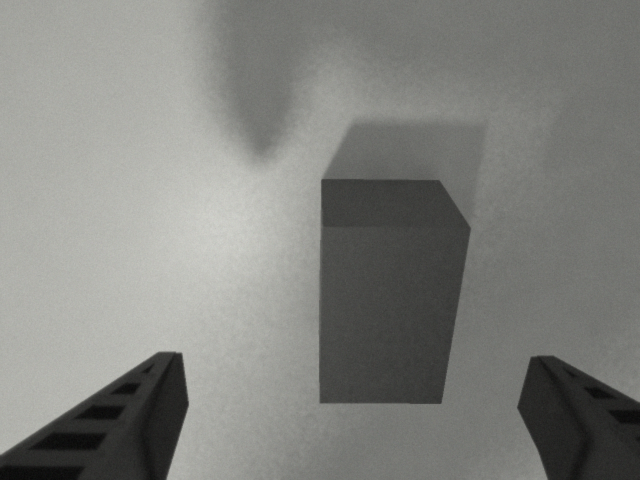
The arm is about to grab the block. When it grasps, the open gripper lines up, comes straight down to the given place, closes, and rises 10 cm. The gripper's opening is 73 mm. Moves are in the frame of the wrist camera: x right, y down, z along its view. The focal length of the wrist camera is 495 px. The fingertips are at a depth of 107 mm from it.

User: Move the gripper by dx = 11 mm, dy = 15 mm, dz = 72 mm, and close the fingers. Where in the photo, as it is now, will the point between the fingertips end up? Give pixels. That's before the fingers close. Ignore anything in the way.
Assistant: (371, 365)

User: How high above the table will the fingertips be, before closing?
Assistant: 9 mm

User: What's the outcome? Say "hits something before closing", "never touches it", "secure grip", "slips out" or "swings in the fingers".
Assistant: secure grip

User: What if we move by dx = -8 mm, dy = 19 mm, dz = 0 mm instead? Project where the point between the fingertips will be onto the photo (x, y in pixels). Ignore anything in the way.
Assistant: (319, 467)

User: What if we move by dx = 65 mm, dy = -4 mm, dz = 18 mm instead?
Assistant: (608, 346)
